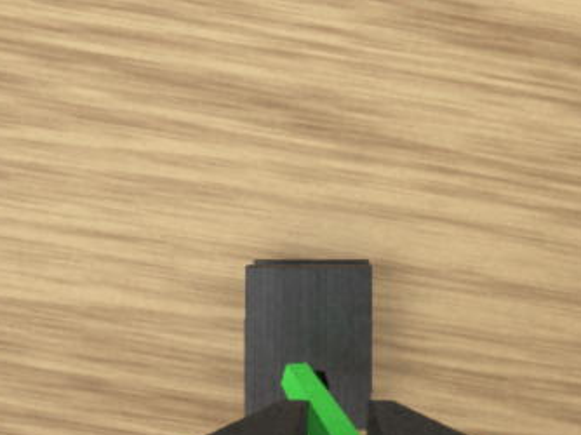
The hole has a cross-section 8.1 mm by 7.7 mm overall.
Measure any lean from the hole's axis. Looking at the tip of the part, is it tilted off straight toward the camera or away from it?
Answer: Away
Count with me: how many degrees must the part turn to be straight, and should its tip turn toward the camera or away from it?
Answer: 3 degrees, toward the camera.
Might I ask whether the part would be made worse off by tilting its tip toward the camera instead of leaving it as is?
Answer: No
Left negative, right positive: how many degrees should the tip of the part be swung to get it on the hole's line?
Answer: 15°
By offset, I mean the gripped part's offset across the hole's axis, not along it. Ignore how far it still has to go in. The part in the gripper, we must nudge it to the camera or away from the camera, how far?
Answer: Away from the camera, 5.1 mm.
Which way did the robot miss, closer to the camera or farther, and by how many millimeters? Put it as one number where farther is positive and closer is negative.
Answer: -5.1 mm
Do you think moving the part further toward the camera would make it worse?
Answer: Yes
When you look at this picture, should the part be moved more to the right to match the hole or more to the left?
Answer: right
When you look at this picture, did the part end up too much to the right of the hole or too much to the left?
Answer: left
